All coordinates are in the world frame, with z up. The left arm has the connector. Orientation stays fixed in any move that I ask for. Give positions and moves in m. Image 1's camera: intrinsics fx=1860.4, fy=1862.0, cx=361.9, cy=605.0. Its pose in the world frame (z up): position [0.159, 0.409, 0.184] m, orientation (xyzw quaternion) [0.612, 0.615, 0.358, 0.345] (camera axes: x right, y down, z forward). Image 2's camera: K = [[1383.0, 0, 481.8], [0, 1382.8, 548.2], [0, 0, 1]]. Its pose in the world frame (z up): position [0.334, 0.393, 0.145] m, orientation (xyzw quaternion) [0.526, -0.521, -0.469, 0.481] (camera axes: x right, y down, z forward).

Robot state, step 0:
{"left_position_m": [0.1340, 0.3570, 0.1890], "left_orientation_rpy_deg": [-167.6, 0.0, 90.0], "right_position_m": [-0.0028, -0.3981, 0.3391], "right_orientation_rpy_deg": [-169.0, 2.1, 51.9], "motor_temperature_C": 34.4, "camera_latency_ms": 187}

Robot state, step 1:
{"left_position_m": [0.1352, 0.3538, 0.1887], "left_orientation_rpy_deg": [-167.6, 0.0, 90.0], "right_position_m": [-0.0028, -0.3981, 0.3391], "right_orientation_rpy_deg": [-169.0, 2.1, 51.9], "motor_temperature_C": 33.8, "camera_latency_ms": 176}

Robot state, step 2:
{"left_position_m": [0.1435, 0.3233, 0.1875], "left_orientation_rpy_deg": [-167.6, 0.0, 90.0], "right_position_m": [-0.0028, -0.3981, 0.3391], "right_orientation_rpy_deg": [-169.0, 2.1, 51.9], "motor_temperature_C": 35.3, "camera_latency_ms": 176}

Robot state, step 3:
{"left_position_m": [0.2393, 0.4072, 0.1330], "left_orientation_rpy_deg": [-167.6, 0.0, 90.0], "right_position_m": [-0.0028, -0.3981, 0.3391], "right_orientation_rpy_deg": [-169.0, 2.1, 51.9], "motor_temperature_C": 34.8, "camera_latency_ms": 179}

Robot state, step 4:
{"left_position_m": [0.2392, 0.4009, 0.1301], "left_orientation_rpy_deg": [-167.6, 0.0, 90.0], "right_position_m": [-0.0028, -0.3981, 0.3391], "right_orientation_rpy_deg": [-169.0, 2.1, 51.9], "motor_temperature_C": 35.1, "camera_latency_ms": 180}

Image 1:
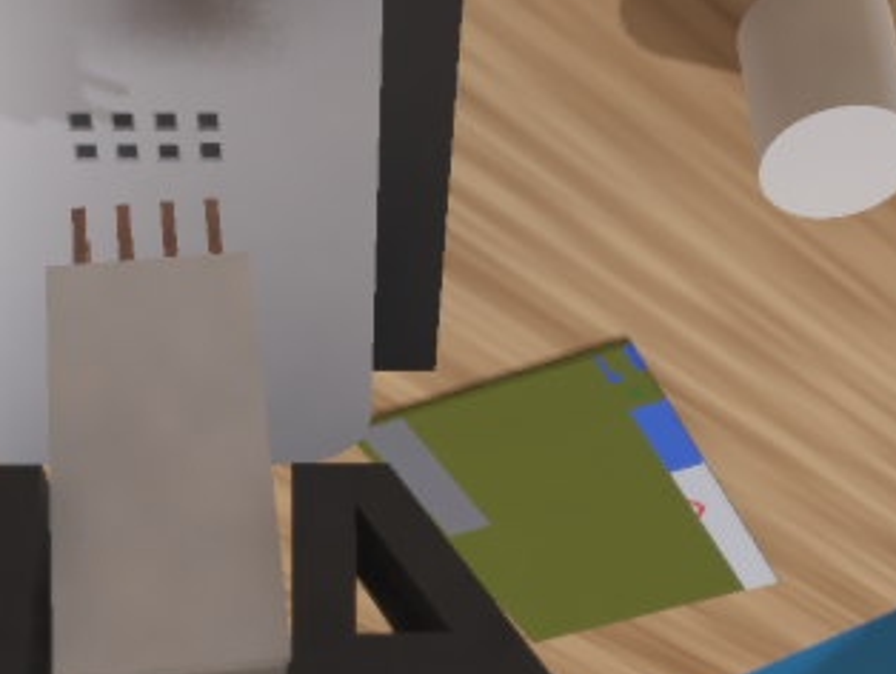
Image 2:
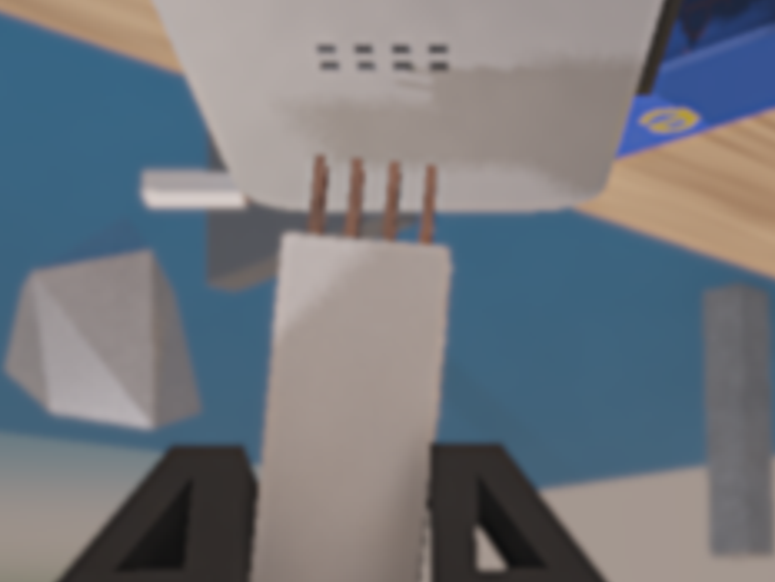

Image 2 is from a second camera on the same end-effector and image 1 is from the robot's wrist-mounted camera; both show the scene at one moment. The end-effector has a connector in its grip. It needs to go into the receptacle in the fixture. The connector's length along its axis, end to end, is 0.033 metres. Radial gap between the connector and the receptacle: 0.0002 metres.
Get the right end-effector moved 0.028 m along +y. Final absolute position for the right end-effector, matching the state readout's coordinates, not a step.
[-0.0028, -0.3701, 0.3391]
